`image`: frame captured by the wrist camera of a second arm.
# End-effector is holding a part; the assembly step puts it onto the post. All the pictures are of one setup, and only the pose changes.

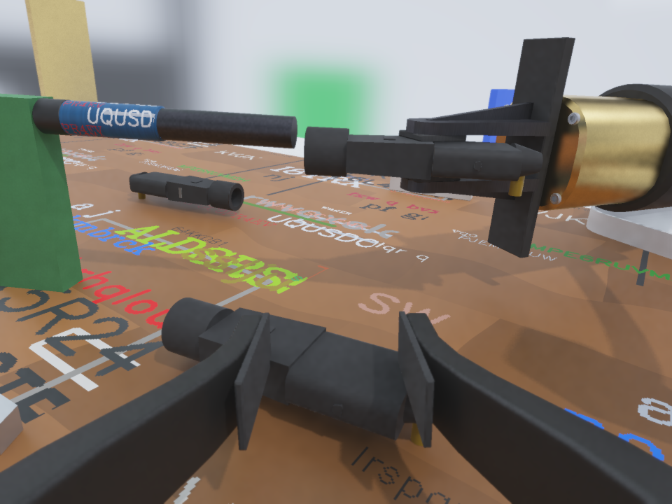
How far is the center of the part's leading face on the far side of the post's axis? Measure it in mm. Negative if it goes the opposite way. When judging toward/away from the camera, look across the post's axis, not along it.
11.2
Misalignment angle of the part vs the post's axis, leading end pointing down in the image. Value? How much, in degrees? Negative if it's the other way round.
1
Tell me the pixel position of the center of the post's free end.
(294, 132)
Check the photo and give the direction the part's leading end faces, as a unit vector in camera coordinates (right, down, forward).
[-1.00, -0.06, 0.05]

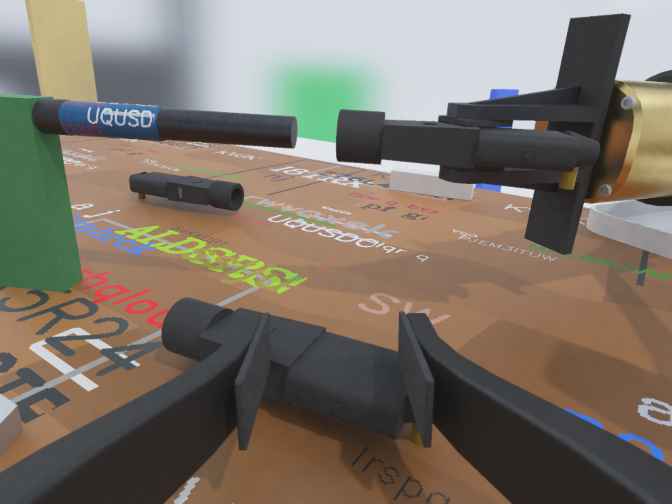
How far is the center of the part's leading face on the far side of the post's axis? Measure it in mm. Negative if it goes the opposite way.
0.0
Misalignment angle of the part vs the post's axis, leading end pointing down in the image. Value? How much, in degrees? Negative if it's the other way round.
0
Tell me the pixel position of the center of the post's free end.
(294, 132)
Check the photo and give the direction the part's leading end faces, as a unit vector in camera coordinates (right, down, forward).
[-0.99, -0.09, 0.09]

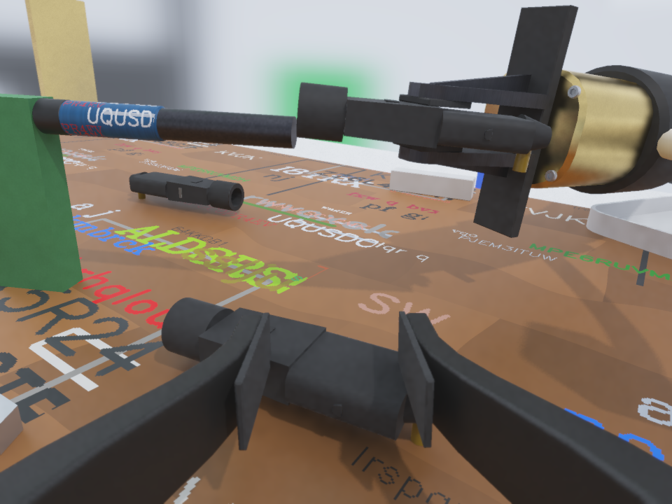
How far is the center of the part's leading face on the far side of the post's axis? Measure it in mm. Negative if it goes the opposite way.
-6.4
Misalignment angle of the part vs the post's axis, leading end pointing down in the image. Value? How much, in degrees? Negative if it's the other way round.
-2
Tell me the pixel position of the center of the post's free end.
(294, 132)
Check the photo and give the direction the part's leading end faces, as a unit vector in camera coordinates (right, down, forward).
[-0.99, -0.09, -0.06]

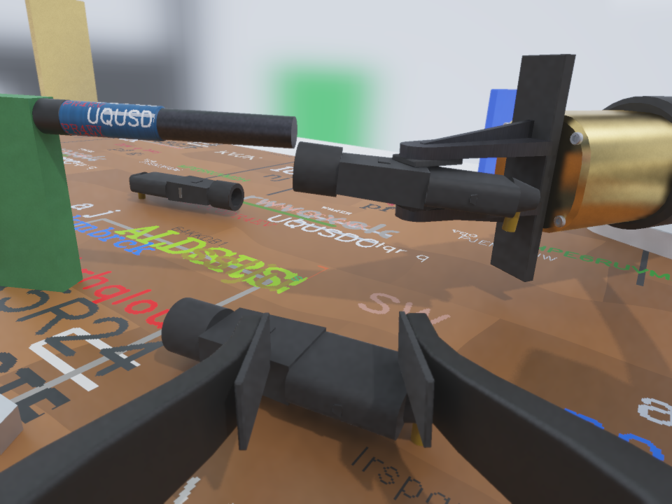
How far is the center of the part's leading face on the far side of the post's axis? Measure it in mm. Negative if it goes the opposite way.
0.5
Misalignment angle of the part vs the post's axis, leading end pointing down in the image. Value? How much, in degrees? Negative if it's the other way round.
-4
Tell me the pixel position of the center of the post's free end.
(294, 132)
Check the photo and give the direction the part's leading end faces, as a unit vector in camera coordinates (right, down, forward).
[-0.99, -0.14, 0.01]

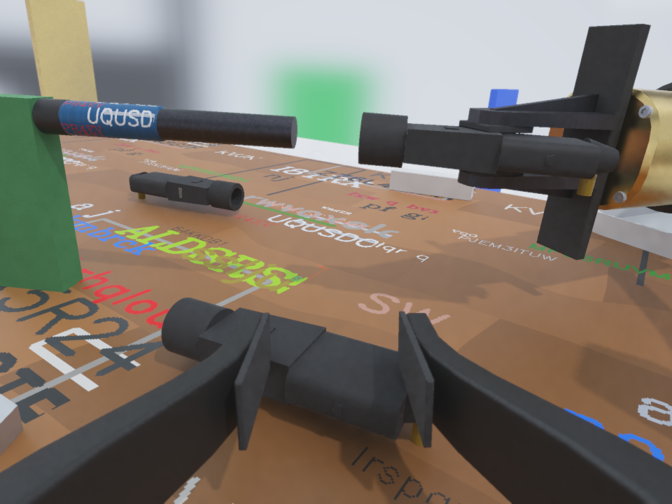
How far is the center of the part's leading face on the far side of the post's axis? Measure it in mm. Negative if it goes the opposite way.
1.9
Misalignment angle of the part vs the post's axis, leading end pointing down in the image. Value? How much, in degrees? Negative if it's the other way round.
-1
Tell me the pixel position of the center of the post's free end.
(294, 132)
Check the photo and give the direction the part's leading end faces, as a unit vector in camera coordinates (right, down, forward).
[-0.99, -0.11, 0.07]

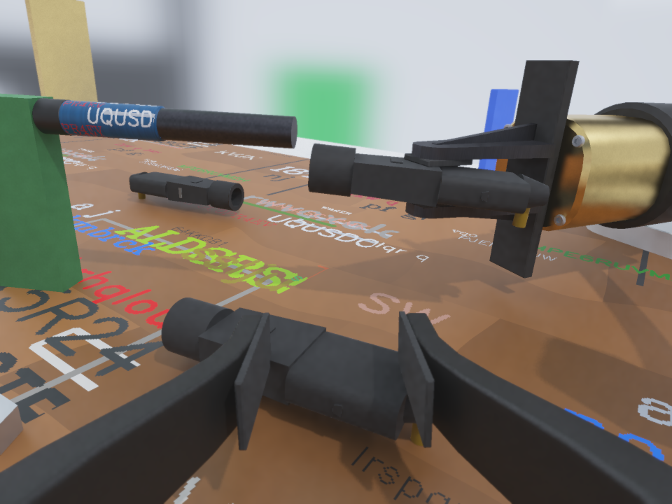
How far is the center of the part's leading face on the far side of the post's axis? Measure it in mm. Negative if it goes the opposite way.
6.4
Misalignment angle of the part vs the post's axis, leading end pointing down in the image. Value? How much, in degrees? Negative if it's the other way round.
-3
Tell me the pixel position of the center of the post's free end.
(294, 132)
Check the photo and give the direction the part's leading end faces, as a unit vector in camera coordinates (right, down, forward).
[-0.99, -0.12, 0.02]

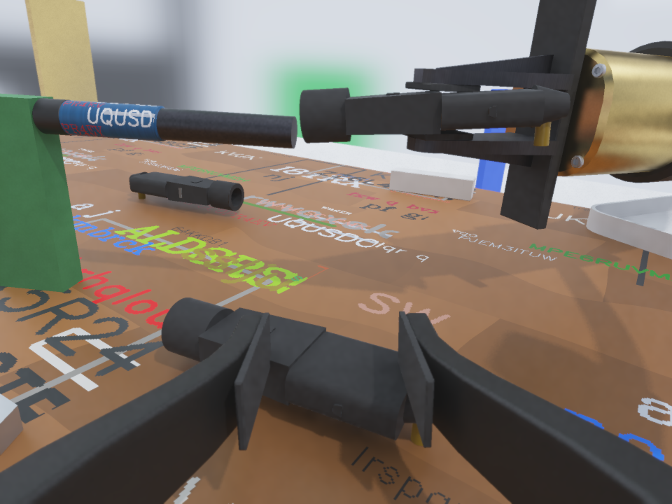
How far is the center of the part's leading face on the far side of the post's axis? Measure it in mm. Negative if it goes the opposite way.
-0.1
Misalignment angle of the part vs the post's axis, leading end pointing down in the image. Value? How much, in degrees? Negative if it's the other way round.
6
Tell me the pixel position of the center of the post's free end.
(294, 132)
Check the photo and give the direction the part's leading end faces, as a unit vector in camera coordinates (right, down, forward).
[-0.99, 0.00, 0.14]

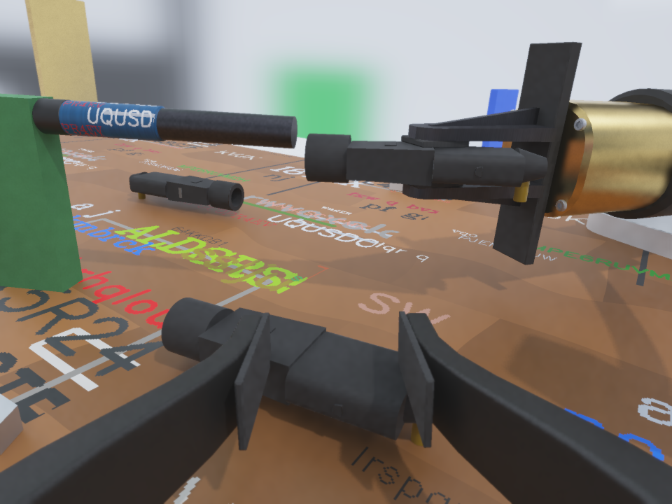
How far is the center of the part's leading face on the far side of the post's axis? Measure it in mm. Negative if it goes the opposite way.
12.0
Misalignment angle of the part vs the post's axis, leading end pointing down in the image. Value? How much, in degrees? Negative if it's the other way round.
1
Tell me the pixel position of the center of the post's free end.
(294, 132)
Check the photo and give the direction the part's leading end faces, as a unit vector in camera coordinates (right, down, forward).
[-0.99, -0.06, 0.10]
